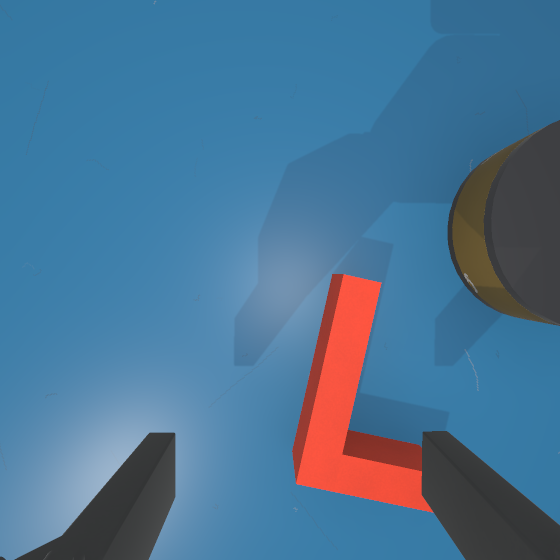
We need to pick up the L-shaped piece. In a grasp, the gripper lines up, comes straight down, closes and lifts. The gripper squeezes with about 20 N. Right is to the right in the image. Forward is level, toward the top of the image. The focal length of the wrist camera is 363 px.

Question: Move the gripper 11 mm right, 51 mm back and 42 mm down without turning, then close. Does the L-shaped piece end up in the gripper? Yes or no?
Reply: No

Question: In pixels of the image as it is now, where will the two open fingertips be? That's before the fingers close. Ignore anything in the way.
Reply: (224, 525) and (406, 523)

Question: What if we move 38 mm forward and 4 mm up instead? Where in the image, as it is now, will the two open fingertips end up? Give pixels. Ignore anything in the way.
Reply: (171, 357) and (427, 357)

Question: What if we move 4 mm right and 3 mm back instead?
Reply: (187, 475) and (433, 473)

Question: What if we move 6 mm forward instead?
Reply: (175, 449) and (422, 447)

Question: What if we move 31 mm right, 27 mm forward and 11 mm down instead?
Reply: (268, 376) and (493, 376)

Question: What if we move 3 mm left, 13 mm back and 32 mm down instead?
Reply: (187, 456) and (383, 454)
